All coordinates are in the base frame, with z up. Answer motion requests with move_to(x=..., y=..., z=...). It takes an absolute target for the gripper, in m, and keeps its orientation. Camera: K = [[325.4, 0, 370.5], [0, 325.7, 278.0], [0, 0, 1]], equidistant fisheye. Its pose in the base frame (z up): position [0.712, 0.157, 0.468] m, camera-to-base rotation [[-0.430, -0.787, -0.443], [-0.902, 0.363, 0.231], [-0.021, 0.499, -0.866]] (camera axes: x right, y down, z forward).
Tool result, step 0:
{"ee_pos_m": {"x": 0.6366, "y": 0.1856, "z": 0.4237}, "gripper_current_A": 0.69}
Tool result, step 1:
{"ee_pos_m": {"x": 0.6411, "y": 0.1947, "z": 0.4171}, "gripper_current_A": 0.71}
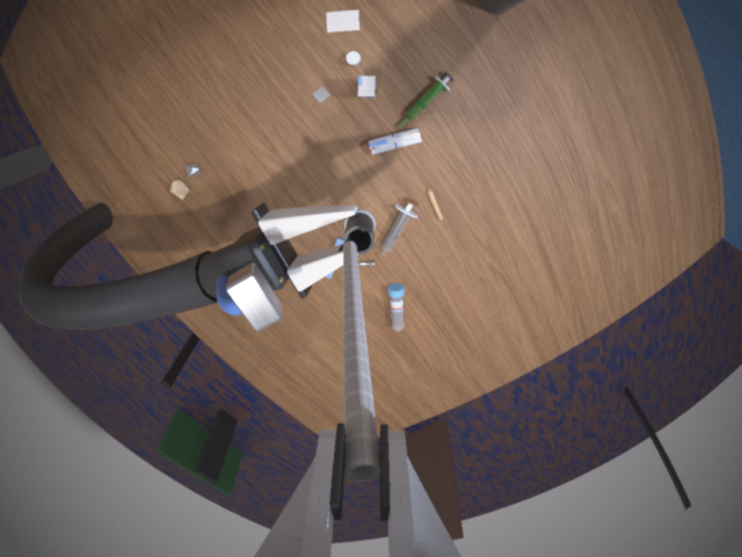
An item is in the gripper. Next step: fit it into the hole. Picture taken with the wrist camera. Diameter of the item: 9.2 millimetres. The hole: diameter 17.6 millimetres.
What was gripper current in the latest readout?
0.71 A
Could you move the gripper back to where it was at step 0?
move_to(x=0.6366, y=0.1856, z=0.4237)
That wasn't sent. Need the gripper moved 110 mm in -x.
move_to(x=0.5311, y=0.1947, z=0.4171)
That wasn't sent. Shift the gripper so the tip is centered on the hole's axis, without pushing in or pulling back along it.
move_to(x=0.6412, y=0.1873, z=0.4168)
